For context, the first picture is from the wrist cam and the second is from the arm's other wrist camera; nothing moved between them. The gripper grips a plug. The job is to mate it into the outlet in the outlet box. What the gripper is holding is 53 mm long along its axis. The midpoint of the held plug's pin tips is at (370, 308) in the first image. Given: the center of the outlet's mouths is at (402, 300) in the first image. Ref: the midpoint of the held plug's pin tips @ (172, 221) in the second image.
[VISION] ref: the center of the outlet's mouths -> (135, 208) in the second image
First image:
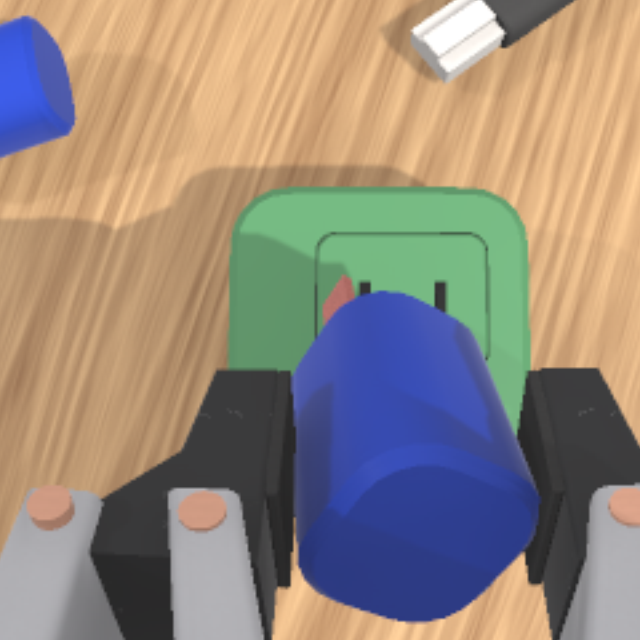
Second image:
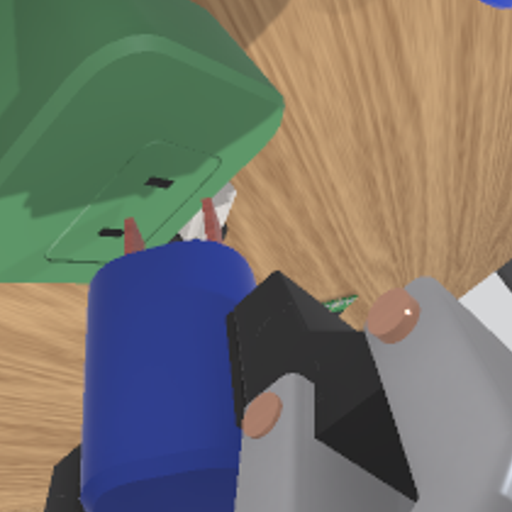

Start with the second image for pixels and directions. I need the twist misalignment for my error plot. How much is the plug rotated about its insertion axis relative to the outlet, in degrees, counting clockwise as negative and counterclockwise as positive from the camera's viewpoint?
-30°

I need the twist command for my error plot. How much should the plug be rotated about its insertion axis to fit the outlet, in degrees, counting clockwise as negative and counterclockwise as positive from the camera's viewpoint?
30°

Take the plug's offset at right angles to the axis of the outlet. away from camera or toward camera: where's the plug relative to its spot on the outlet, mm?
toward camera, 4.2 mm

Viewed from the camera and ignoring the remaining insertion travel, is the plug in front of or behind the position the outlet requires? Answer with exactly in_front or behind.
in_front

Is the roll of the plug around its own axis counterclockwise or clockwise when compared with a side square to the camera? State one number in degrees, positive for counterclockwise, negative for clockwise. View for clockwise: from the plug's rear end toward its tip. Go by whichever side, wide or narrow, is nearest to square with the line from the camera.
14

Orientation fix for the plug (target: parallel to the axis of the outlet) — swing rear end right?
yes

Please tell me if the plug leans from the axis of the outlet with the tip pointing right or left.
right

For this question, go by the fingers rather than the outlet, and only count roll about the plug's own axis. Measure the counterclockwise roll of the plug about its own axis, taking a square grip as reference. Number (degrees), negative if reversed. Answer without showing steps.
-32

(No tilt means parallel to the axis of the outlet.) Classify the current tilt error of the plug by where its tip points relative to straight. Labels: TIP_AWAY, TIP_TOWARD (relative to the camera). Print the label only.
TIP_AWAY

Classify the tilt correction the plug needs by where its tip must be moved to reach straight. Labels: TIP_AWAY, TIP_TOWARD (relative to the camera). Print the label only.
TIP_TOWARD
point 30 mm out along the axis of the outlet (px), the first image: (411, 277)
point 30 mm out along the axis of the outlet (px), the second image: (231, 352)
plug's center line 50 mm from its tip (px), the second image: (190, 497)
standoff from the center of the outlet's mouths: 0.78 cm
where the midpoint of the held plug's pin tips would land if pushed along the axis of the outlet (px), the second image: (148, 185)
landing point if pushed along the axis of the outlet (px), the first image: (370, 313)
